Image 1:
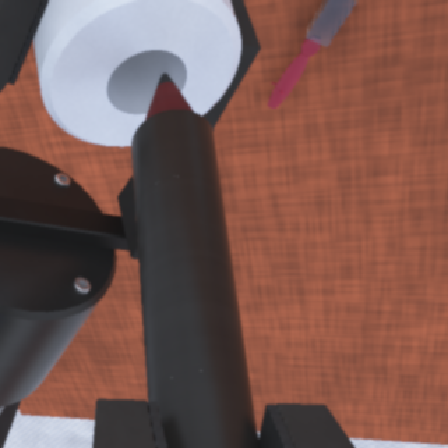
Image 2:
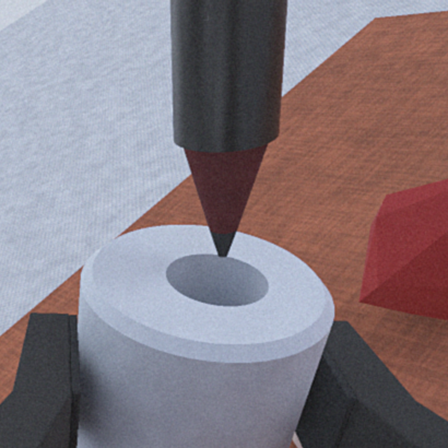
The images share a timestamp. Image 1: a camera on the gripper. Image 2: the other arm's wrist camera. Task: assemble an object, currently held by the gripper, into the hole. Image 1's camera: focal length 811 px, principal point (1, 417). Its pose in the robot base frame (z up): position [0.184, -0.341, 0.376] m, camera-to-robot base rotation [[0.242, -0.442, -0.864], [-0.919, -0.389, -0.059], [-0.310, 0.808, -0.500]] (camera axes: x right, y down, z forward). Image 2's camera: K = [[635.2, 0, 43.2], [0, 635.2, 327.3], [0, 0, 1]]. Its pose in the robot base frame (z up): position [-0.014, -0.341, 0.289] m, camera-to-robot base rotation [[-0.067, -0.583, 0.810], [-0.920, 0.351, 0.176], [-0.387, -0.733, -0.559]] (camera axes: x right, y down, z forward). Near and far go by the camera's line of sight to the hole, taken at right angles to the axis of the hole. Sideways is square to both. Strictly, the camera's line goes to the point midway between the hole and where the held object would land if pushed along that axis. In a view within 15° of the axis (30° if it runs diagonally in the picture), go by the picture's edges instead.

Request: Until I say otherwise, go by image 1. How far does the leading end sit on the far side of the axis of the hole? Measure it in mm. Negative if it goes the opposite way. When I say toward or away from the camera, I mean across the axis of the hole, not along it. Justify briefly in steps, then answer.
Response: Image 1: leading end at (164, 76), hole at (146, 83)
Image 2: leading end at (222, 255), hole at (216, 278)
Let g be the gap along the axis, d the offset away from image 1's camera, and s the offset to the right in image 1
s ≈ 3.9 mm
In image 1 it looks -0.3 mm out along the axis: 0.7 g + 0.72 d - 0.01 s = -0.3
In image 2 it looks 4.0 mm out along the axis: 0.87 g - 0.28 d + 0.41 s = 4.0
Solving: g = 2.0 mm, d = -2.3 mm
Answer: -2.3
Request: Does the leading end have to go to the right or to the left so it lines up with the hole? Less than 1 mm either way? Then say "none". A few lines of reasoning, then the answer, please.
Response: Leading end at (164, 76), hole at (146, 83)
Gap along the axis ≈ 2.1 mm
Pushed straight in, it lands at (163, 69)
Its miss has a component of 19.3 px to the right
Scale that way ≈ 5.01 px/mm
Offset = 19.3 / 5.01 = 3.9 mm
Answer: left
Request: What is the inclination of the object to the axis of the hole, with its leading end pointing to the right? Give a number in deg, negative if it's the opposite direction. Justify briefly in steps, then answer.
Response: Leading end at (164, 76)
50 mm back along its center line: (184, 257)
If it were straight, that would be at (214, 275)
The difference has a component of 25.1 px to the left
At about 5.9 px/mm, that's 25.1 / 5.9 = 4.3 mm
Its rear end leans asin(4.3 / 50) = 5° that way, so its leading end points to the right
Answer: 5
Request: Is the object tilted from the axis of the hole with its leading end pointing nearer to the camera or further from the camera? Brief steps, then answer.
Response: Leading end at (164, 76)
50 mm back along its center line: (184, 257)
If it were straight, that would be at (214, 275)
The difference has a component of 21.7 px nearer to the camera
At about 3.16 px/mm, that's 21.7 / 3.16 = 6.9 mm
Its rear end leans asin(6.9 / 50) = 8° that way, so its leading end points further from the camera
Answer: further
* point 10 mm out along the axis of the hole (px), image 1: (154, 118)
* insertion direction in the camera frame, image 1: [-0.09, -0.90, 0.43]
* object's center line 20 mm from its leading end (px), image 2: (225, 138)
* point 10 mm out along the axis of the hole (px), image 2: (227, 224)
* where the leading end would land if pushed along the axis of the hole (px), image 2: (220, 266)
